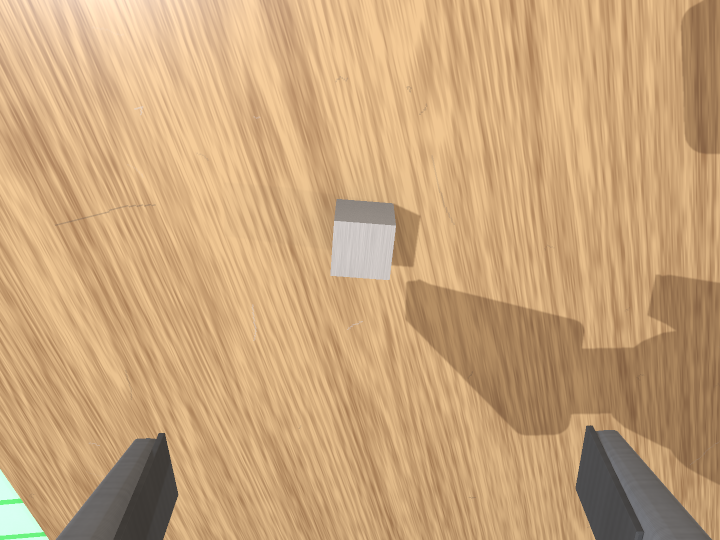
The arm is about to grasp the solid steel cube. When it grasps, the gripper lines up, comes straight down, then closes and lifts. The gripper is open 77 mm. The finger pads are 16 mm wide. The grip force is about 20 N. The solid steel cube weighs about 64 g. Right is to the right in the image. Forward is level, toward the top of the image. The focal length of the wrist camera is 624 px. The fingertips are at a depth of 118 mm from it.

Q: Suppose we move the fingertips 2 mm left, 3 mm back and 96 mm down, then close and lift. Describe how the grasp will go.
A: The fingers miss it, and close on air.
